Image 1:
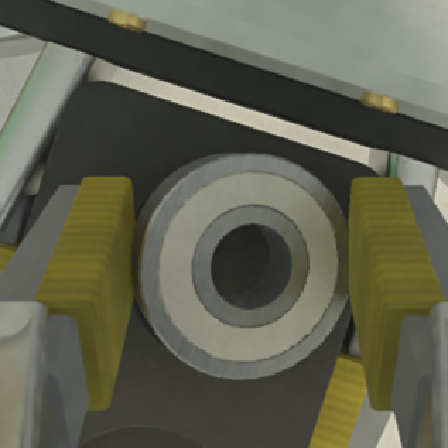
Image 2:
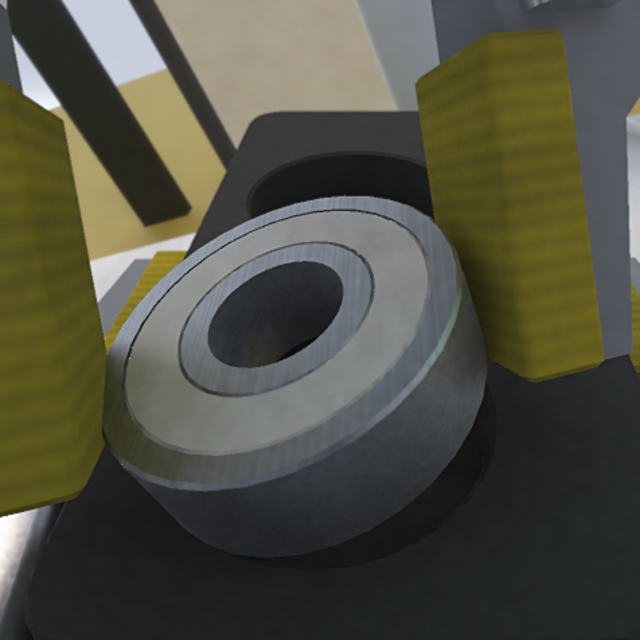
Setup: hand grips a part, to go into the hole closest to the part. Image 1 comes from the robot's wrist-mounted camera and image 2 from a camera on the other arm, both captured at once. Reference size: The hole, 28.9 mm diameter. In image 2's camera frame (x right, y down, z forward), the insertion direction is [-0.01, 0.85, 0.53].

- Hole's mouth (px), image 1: (225, 263)
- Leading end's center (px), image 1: (232, 256)
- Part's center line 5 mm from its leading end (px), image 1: (243, 261)
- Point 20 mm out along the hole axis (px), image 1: (219, 292)
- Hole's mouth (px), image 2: (329, 409)
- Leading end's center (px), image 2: (317, 382)
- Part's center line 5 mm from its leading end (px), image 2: (294, 342)
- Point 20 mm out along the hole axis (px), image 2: (314, 217)
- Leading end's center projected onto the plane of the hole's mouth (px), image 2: (321, 429)
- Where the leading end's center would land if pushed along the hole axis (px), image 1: (233, 250)

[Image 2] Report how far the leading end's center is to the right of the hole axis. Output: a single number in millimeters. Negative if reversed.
-0.8

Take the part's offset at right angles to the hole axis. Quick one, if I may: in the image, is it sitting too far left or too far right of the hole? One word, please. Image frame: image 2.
left

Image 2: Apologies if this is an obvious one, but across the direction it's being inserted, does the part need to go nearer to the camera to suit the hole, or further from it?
further

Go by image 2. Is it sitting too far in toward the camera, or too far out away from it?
Too far in toward the camera

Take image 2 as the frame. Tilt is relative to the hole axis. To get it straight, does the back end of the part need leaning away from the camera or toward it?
Away from the camera

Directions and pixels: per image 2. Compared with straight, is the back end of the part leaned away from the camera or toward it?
Toward the camera

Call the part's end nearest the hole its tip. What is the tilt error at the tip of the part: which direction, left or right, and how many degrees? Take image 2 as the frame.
Right, 18°

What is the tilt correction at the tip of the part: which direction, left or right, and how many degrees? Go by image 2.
Left, 18°

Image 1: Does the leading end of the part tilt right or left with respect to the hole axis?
Left

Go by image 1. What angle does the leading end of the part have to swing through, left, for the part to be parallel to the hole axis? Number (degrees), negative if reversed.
-18
